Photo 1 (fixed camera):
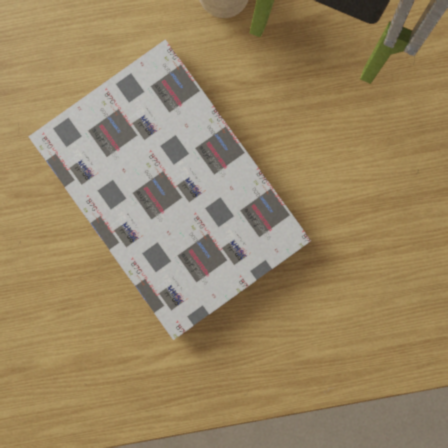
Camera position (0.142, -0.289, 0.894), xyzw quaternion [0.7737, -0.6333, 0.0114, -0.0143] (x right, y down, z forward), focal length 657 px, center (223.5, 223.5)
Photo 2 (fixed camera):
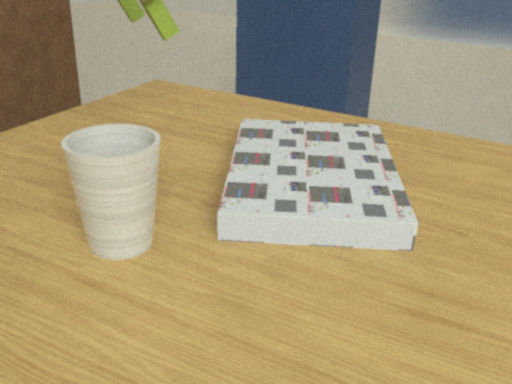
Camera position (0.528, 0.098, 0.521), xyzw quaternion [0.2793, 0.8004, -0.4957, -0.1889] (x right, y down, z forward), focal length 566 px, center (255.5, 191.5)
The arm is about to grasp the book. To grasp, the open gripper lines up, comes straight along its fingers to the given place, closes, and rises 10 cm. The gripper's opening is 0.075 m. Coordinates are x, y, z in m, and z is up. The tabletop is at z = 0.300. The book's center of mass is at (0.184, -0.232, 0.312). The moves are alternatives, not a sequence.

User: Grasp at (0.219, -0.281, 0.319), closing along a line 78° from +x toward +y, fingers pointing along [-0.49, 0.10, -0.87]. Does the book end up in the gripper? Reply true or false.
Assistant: false

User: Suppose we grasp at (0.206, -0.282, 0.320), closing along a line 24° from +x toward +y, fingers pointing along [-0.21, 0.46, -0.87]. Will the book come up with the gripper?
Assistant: No
